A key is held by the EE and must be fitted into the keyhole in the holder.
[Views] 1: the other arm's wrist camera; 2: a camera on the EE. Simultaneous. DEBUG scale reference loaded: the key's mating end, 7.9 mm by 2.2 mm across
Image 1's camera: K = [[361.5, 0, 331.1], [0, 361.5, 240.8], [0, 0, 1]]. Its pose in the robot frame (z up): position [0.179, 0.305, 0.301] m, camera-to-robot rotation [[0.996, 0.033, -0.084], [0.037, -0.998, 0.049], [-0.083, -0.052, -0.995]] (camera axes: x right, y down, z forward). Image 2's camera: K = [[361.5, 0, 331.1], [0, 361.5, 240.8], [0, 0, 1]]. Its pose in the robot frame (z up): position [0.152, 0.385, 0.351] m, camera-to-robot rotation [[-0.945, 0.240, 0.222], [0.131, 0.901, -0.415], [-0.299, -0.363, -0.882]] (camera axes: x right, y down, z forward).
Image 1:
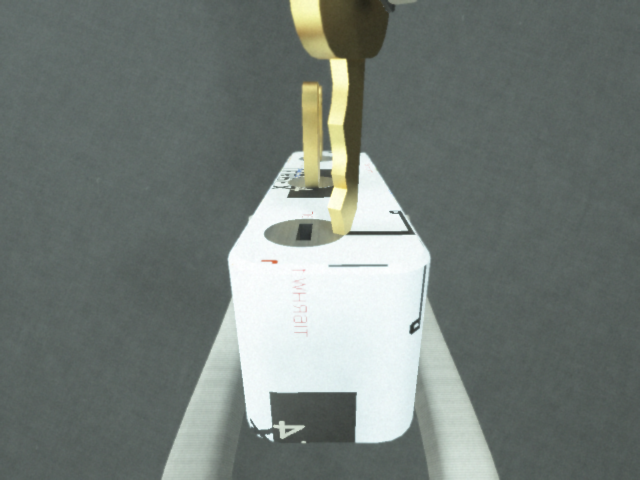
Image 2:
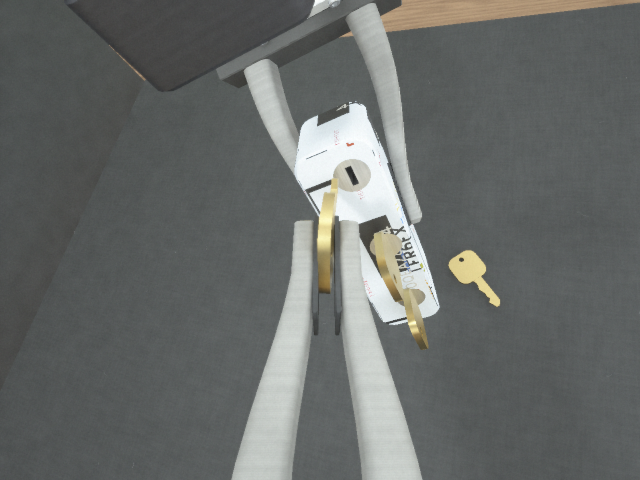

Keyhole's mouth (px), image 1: (304, 231)
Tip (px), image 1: (342, 231)
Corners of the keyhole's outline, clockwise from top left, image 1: (299, 223), (312, 223), (310, 240), (295, 240)
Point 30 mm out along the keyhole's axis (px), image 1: (298, 31)
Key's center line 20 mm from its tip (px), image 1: (346, 106)
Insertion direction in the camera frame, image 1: [0.00, 0.93, 0.38]
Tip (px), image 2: (335, 180)
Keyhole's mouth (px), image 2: (352, 175)
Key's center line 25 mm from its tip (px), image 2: (330, 217)
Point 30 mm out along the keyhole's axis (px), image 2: (355, 227)
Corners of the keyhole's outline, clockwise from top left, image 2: (344, 168), (350, 165), (359, 183), (353, 185)
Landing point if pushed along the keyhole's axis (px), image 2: (335, 180)
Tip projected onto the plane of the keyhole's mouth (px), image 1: (342, 233)
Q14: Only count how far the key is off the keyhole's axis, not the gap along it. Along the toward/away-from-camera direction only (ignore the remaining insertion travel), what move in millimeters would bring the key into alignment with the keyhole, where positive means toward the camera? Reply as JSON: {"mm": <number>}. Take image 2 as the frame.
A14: {"mm": 1.7}
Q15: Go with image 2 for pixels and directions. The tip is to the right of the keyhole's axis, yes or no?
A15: No
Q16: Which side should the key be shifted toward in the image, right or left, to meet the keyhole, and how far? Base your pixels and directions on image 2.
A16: Right, 6.2 mm
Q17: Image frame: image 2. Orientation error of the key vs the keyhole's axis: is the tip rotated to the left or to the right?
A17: Right
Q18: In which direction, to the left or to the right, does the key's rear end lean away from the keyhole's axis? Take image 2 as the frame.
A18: Left
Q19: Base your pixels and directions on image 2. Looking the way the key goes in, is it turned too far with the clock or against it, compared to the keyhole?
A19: With it
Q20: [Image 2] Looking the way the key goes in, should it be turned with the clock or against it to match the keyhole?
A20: Against it
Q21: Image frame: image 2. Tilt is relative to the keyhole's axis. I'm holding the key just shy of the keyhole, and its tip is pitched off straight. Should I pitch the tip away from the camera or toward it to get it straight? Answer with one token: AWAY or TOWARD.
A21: TOWARD
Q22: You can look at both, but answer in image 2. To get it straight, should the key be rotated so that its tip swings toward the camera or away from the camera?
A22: Toward the camera
